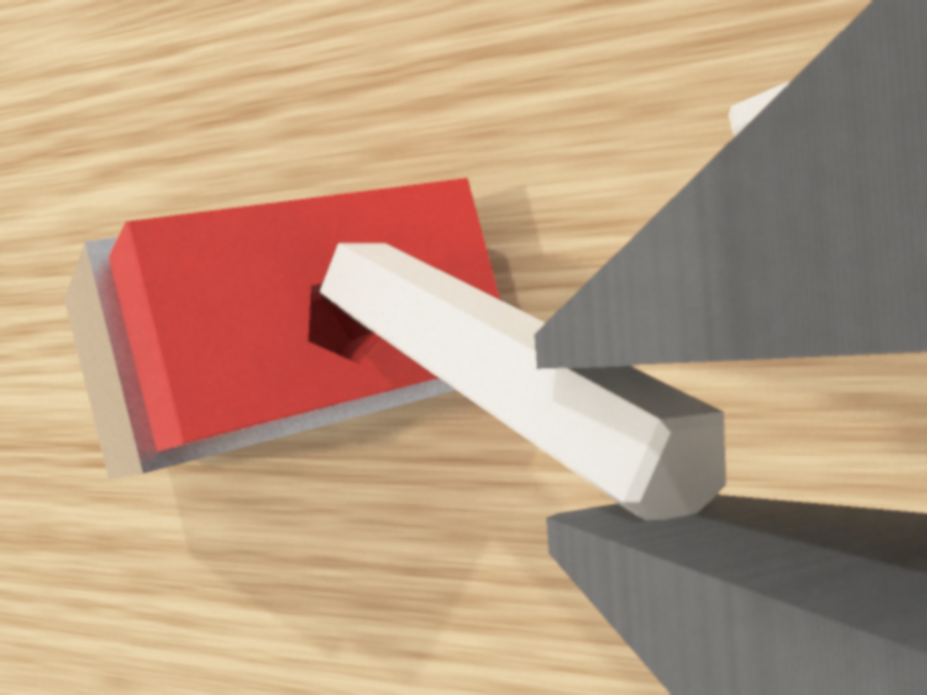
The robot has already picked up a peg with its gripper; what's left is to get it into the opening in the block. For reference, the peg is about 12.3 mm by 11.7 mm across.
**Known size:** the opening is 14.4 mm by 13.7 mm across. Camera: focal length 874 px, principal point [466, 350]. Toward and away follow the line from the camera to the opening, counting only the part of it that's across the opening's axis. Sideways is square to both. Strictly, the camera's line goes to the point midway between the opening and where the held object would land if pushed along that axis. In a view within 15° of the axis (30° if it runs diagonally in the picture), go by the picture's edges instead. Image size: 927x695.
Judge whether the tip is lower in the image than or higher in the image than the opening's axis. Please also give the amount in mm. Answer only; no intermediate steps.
higher, 5 mm
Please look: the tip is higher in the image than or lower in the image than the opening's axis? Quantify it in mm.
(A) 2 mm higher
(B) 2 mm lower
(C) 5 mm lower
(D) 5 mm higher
D
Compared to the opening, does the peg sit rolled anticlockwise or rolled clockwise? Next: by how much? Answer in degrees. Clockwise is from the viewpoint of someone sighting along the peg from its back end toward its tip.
clockwise, 9.3°
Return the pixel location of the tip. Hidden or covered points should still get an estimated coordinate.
[357, 276]
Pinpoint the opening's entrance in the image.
[346, 318]
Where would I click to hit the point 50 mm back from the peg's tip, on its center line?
[545, 389]
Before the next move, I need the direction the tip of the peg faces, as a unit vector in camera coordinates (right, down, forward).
[-0.50, -0.31, 0.81]
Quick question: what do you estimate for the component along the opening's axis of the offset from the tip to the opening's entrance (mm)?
6 mm
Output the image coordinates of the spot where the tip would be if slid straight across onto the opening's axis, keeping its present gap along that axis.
[360, 311]
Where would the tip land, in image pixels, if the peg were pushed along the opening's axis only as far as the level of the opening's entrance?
[343, 284]
